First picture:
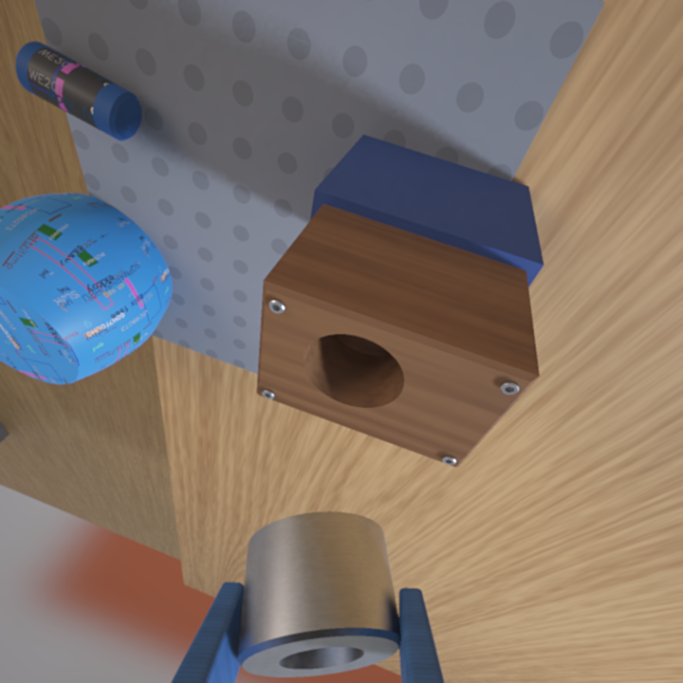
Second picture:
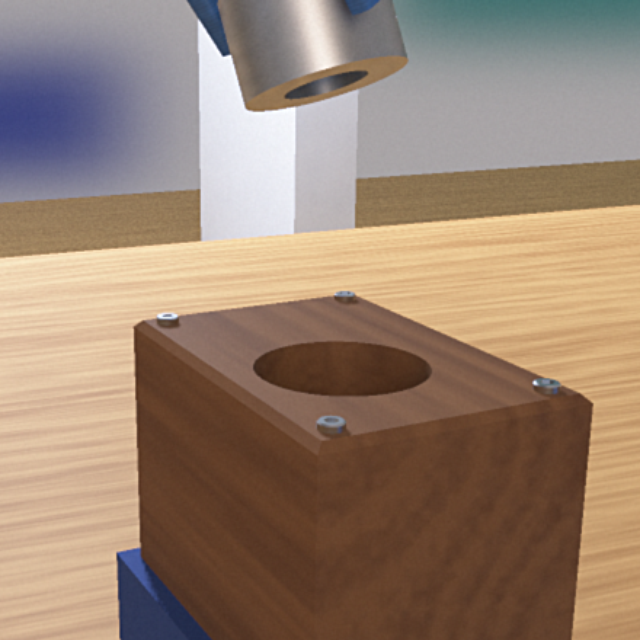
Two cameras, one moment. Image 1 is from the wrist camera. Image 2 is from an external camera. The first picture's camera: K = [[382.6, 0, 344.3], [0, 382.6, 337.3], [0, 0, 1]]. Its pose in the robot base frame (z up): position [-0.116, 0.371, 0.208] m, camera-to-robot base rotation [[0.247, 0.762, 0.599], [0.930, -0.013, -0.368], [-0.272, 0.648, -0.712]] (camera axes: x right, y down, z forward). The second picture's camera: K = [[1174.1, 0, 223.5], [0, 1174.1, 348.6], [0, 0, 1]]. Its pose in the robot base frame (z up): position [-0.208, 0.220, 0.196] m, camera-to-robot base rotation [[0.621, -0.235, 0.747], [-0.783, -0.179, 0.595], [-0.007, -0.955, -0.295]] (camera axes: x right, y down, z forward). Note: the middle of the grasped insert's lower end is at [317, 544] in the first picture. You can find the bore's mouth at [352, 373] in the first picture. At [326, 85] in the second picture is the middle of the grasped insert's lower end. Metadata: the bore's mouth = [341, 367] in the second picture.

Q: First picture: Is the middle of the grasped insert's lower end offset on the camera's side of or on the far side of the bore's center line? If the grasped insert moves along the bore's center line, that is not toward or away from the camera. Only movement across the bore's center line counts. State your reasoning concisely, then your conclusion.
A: The first picture: leading end at [317, 544], bore at [352, 373]
The second picture: leading end at [326, 85], bore at [341, 367]
Let g be the gap along the axis, d the offset away from the first picture's camera, and s the offset to the right in the first picture
s ≈ 5.4 mm
In the first picture it looks 36.7 mm out along the axis: 0.76 g + 0.65 d - 0.02 s = 36.7
In the second picture it looks -3.9 mm across the axis (right is positive): 0.85 d - 0.53 s = -3.9
Solving: g = 49.5 mm, d = -1.2 mm
=> camera's side

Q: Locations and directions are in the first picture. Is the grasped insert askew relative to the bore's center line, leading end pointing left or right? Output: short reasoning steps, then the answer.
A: Leading end at [317, 544]
10 mm back along its center line: [319, 598]
If it were straight, that would be at [300, 597]
The difference has a component of 18.2 px right
At about 5.18 px/mm, that's 18.2 / 5.18 = 3.5 mm
Its back end leans asin(3.5 / 10) = 20° that way, so its leading end points left
=> left

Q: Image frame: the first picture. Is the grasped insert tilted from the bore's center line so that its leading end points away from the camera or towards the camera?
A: away
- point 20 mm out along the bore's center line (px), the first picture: [333, 426]
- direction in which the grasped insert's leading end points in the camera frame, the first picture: [-0.10, -0.64, 0.76]
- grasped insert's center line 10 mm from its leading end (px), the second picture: [311, 28]
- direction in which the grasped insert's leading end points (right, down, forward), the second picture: [0.26, 0.97, 0.02]
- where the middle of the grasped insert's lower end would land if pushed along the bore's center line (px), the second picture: [320, 359]
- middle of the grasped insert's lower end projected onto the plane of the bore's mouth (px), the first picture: [369, 377]
